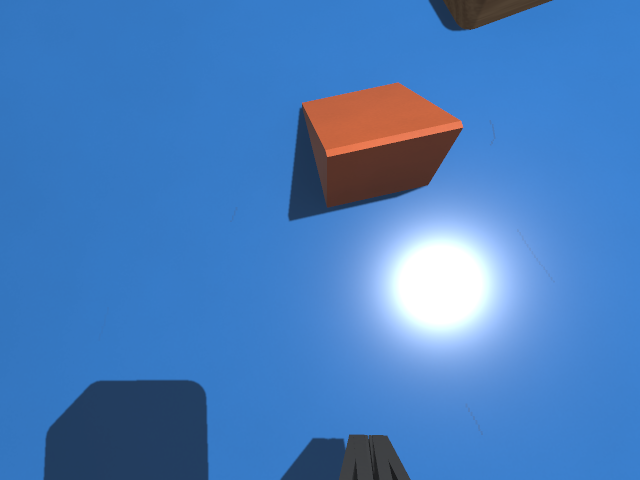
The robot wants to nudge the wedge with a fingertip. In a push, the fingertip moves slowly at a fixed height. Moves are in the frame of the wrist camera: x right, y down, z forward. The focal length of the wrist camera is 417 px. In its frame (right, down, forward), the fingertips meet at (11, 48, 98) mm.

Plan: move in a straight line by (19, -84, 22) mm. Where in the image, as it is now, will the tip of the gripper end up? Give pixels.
(426, 116)

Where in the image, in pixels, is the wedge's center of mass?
(371, 140)

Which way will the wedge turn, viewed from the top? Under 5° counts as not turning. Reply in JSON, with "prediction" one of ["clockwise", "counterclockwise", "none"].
{"prediction": "counterclockwise"}
